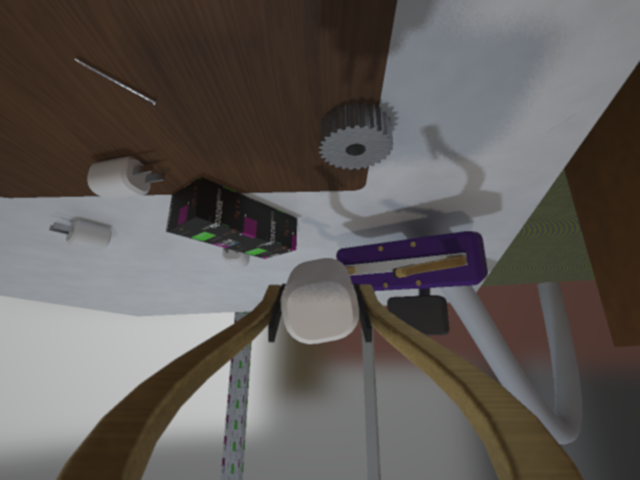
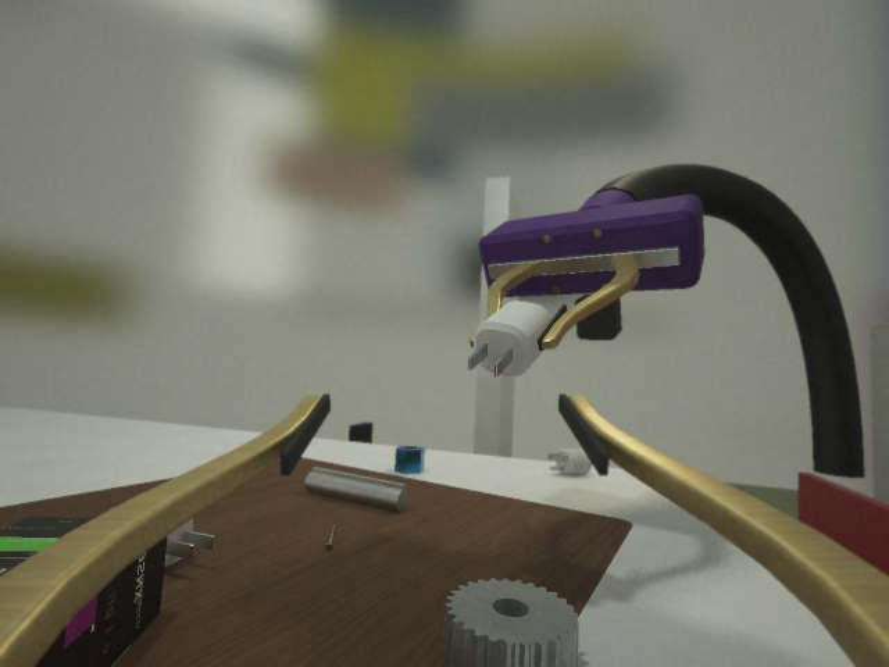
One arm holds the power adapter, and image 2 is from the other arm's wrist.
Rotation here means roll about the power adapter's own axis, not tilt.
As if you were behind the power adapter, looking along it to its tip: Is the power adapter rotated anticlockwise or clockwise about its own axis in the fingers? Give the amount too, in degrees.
11 degrees anticlockwise
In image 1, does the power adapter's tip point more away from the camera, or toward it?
away
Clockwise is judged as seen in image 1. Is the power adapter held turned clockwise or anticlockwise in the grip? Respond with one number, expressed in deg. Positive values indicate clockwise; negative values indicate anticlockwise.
-11
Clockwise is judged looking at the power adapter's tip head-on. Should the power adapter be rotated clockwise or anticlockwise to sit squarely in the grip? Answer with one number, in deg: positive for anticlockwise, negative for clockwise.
11
